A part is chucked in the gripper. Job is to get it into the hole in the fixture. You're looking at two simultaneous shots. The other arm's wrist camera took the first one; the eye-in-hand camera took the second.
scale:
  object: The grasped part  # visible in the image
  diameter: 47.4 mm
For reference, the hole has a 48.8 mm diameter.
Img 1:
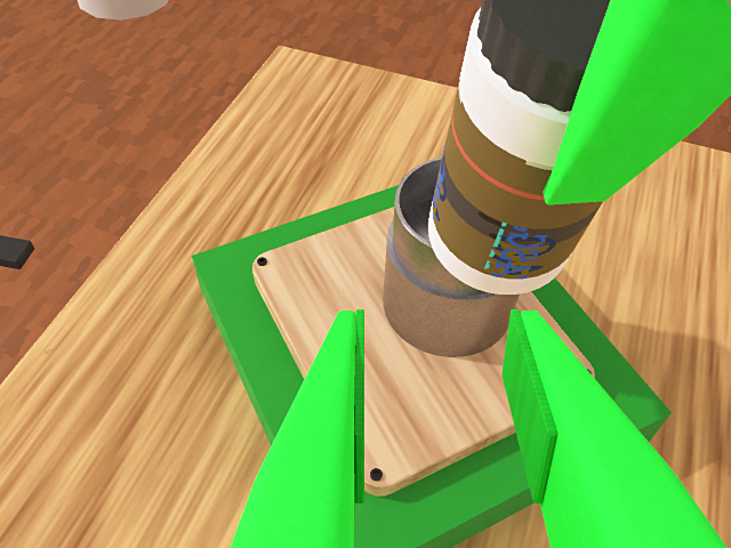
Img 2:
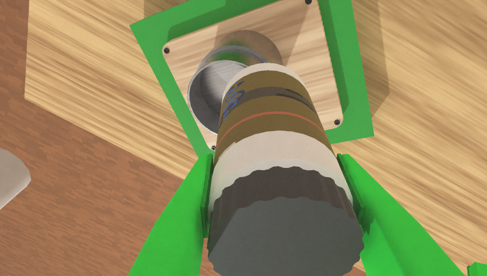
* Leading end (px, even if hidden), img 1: [498, 234]
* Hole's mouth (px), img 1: [466, 202]
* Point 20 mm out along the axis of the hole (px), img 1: [474, 160]
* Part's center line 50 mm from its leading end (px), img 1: [536, 136]
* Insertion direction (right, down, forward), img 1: [-0.02, 0.63, 0.78]
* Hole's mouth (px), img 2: [228, 102]
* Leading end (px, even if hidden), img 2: [264, 103]
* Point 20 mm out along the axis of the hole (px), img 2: [220, 119]
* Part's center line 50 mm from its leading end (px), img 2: [272, 157]
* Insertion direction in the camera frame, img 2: [0.18, -0.54, 0.82]
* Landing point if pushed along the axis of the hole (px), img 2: [266, 97]
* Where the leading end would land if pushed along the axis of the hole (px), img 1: [494, 247]
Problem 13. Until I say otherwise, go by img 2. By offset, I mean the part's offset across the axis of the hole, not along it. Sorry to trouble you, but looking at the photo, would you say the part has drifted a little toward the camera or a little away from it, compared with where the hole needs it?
toward
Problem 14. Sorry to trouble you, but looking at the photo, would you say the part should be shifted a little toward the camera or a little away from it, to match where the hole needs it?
away
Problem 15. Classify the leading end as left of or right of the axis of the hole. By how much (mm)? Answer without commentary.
Right, 19.5 mm
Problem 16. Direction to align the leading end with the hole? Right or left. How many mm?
Left, 19.5 mm
